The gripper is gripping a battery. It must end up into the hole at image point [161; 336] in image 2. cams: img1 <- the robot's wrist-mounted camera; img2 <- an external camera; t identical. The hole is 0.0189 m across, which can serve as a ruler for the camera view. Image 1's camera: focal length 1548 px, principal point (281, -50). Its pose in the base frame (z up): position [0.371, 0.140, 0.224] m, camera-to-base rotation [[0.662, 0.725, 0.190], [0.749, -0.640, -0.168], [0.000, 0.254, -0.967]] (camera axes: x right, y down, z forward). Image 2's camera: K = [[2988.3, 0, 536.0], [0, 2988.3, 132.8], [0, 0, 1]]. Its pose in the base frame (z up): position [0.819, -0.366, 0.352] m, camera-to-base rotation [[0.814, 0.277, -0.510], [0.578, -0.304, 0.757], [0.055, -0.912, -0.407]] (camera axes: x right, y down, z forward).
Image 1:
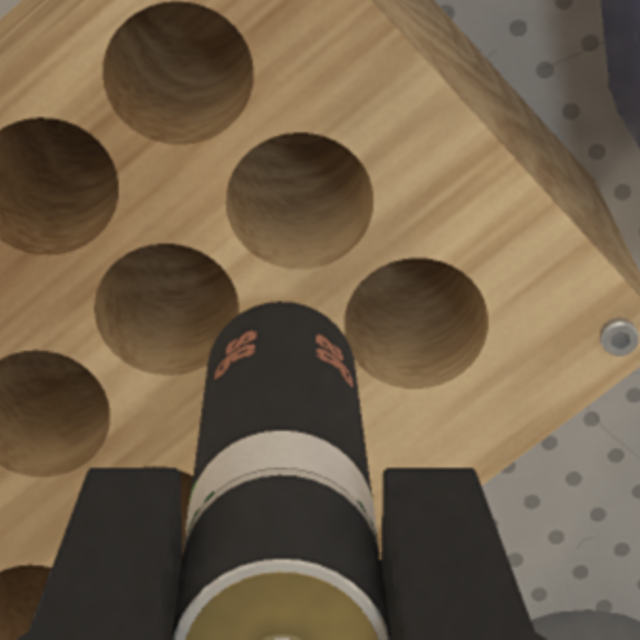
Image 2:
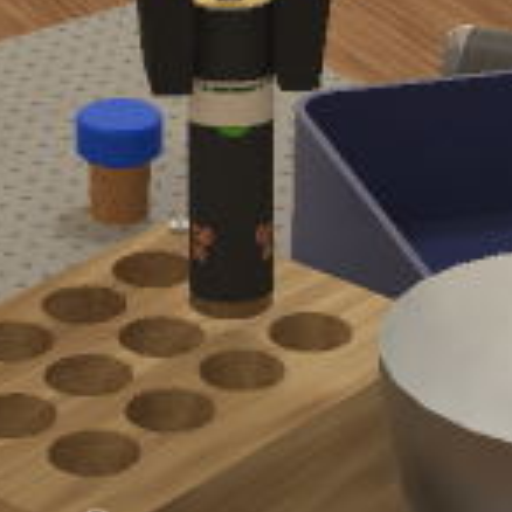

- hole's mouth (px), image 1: (166, 310)
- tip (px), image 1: (281, 372)
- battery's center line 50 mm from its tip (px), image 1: (281, 576)
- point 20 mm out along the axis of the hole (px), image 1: (154, 391)
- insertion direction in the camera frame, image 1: [0.00, -0.25, 0.97]
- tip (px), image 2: (231, 290)
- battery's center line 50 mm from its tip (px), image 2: (230, 66)
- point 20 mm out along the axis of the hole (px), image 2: (162, 254)
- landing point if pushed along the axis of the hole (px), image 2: (231, 337)
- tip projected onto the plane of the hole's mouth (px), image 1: (281, 326)
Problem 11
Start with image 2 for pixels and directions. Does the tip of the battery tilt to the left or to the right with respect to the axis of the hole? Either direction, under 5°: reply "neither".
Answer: neither
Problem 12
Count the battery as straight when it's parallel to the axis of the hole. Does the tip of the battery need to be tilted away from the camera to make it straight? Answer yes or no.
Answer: yes
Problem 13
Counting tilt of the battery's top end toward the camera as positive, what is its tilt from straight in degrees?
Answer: -9.0°
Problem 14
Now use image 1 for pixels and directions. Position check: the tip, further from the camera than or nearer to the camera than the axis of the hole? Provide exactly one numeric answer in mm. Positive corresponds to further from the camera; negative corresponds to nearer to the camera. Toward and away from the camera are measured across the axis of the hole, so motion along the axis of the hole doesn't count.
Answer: 1
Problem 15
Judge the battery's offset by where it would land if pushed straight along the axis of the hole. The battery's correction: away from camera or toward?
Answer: Toward the camera.
